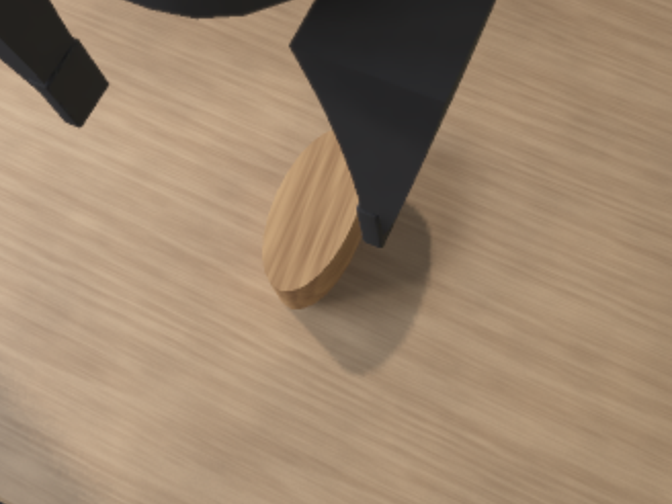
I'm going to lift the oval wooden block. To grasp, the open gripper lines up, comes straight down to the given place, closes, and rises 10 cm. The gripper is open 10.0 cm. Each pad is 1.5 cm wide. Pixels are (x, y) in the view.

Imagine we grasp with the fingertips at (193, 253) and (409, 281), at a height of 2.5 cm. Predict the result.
It's held firmly, and lifts cleanly.
